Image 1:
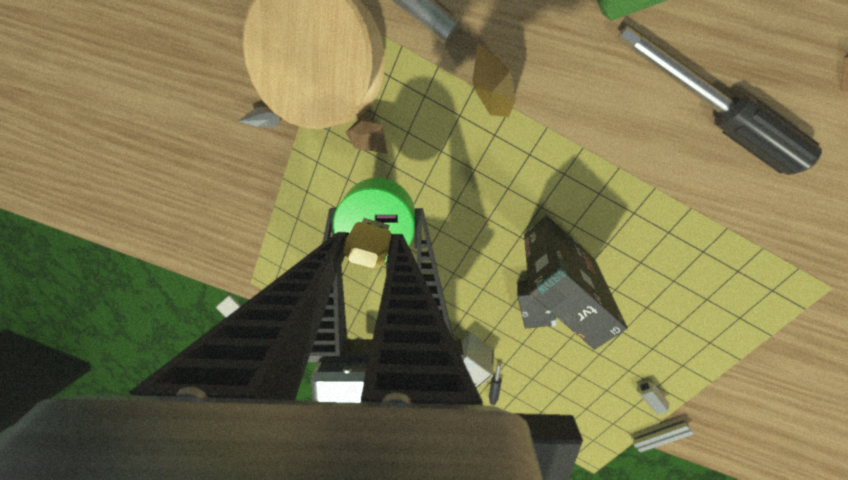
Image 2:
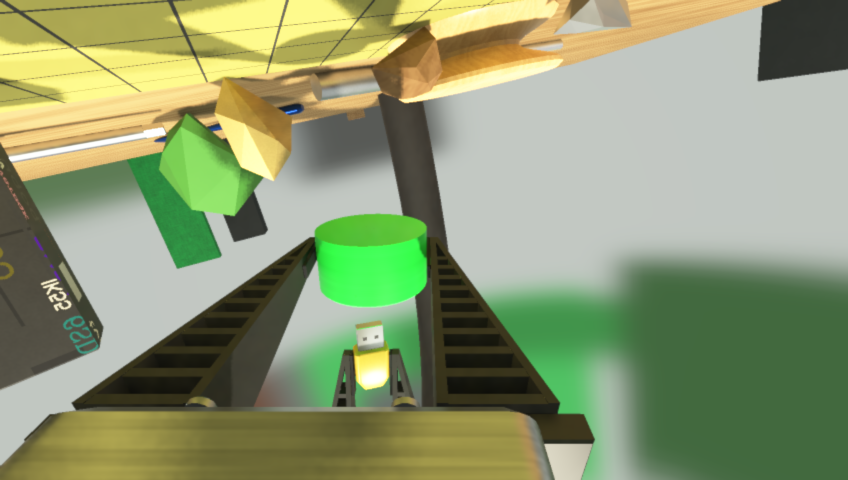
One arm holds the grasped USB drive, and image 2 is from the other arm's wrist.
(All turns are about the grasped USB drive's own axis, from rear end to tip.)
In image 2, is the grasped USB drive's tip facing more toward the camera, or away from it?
Toward
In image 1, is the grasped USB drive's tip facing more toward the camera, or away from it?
Away
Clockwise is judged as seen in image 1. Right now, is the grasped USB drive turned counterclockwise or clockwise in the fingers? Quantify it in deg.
Clockwise, 15°
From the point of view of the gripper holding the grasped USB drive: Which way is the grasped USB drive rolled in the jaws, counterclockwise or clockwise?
Clockwise
